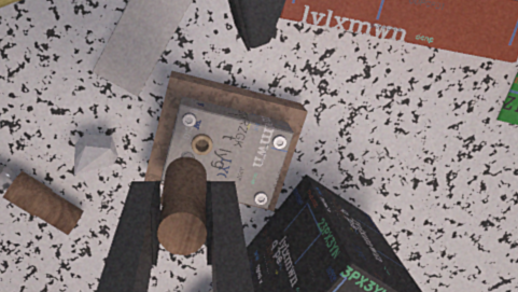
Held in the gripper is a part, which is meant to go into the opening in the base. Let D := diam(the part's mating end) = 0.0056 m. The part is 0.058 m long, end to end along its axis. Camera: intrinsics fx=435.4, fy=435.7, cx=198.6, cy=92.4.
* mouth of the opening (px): (202, 145)
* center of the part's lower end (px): (187, 156)
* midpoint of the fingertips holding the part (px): (183, 206)
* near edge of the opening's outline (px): (202, 139)
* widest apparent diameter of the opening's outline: 13 px
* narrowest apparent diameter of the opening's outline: 12 px
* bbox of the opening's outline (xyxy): [195, 139, 208, 151]
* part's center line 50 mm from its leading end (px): (183, 220)
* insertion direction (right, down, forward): [0.00, -0.27, 0.96]
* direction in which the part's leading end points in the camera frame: [0.00, -0.27, 0.96]
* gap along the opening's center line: 11.4 mm
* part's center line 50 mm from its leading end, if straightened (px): (183, 220)
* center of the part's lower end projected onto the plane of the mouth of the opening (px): (187, 146)
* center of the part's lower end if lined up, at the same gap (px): (202, 156)
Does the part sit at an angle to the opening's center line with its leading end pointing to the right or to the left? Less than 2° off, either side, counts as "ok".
ok
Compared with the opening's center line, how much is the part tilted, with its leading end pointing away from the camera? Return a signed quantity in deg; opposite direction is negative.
0.0
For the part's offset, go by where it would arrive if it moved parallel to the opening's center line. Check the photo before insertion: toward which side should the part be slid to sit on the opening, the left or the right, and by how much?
The right, 6.5 mm
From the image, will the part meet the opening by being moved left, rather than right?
No
